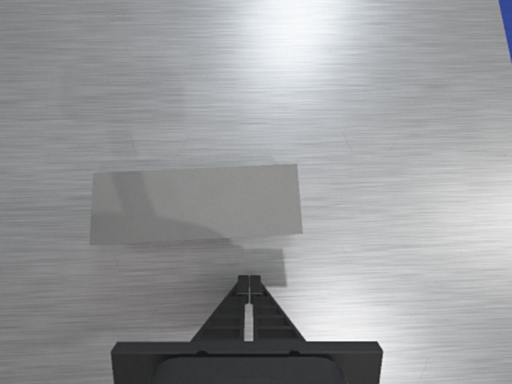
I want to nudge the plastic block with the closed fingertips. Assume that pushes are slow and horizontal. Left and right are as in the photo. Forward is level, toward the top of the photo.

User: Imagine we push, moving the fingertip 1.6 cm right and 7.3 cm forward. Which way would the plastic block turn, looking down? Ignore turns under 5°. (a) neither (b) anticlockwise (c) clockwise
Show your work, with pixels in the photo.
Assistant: The push goes from (249, 279) to (273, 169).
In the photo, it goes mostly up.
The center of mass is at (202, 206).
The push's line passes right of the center of mass.
Pushing up, right of the center of mass, turns it counterclockwise.
Answer: b

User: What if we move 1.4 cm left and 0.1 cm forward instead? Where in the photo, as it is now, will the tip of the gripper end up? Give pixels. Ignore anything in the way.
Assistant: (227, 278)

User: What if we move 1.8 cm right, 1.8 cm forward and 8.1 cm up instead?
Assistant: (299, 263)

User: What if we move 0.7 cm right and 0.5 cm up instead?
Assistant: (261, 280)
